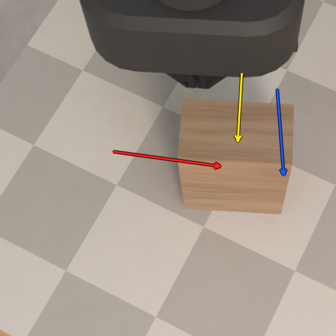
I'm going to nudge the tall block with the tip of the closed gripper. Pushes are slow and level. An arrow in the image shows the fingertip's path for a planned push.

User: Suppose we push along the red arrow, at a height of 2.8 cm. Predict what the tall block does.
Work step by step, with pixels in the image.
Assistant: The push goes from [113, 151] to [220, 166].
In the image, it goes mostly right.
The center of mass is at [235, 160]. Projected to the push's height, it's at [234, 168].
The push's line passes through the center of mass.
Pushing right, through the center of mass, slides it with almost no turn.
Answer: It slides along with almost no turn.
